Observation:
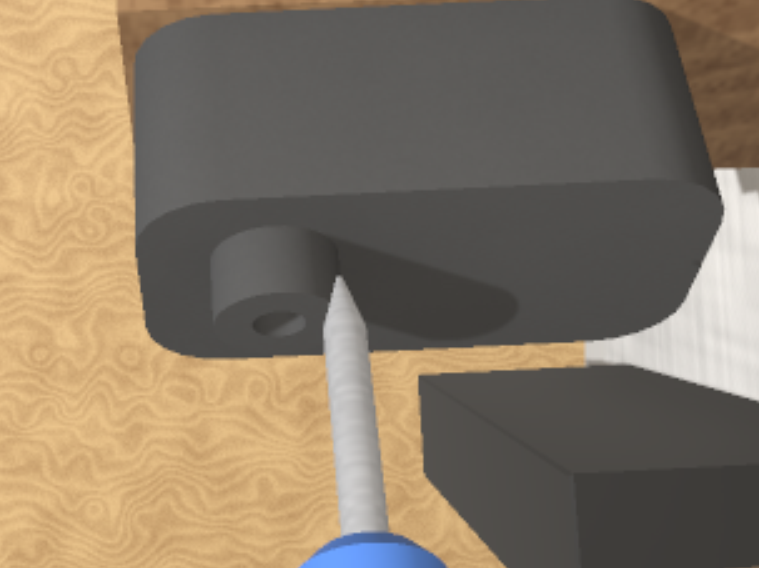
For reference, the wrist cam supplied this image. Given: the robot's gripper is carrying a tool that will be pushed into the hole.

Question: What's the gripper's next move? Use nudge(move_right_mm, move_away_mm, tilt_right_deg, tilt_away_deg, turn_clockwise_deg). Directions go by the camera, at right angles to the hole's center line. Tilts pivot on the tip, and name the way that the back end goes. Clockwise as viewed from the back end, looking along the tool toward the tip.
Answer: nudge(-6.6, 23.5, 0, 9, 0)
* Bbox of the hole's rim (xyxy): [252, 311, 305, 336]
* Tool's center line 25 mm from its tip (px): (363, 519)
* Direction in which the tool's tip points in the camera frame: [-0.03, -0.69, 0.72]
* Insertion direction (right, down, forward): [-0.04, -0.79, 0.61]
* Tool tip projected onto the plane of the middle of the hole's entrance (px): (332, 209)
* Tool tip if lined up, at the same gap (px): (283, 388)
